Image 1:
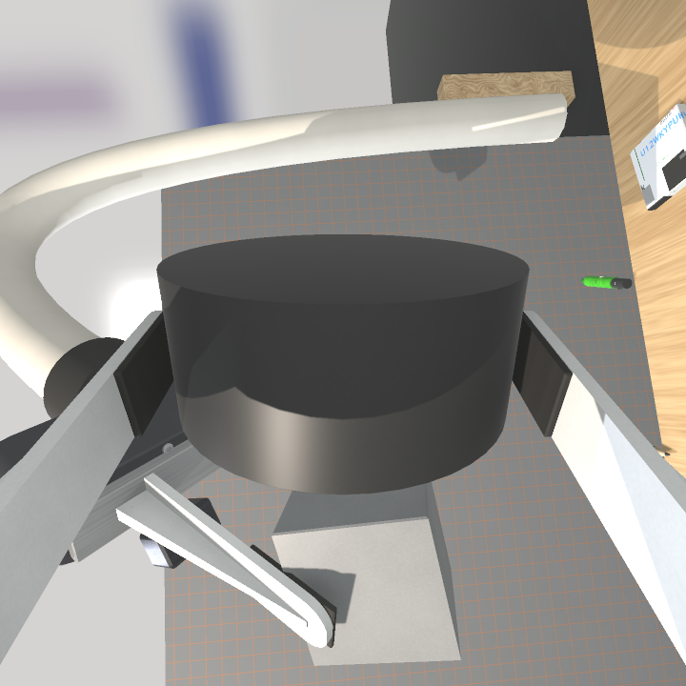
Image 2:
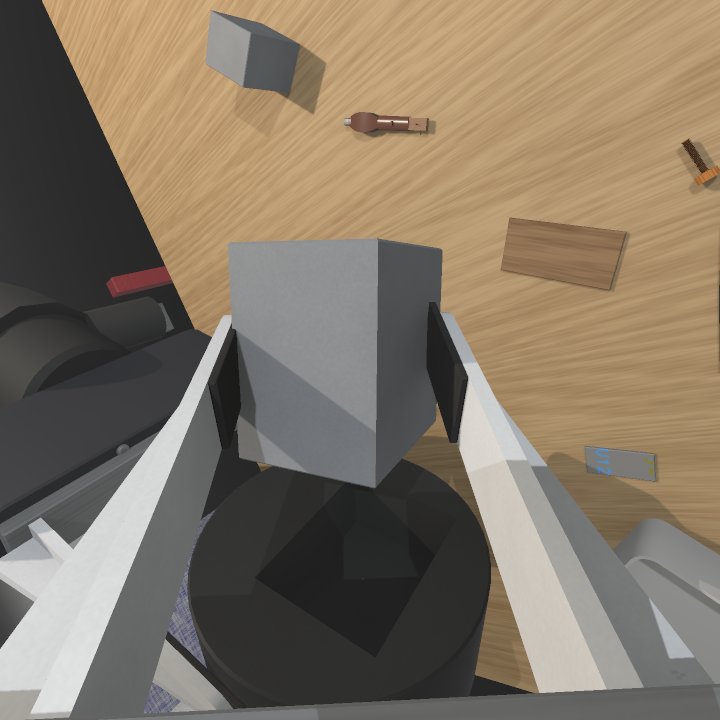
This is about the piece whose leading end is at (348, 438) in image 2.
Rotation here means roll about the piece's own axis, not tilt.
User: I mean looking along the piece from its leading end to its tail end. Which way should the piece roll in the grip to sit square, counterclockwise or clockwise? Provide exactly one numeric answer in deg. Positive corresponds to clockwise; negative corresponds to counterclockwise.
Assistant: 27.7
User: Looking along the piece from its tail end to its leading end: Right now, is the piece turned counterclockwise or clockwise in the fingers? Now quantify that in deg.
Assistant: Clockwise, 27.7 degrees
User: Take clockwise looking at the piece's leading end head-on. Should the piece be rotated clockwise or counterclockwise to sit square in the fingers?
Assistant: Clockwise
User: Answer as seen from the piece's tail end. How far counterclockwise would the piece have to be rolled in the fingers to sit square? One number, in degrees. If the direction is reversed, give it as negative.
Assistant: 27.7
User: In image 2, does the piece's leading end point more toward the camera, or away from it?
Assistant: Away
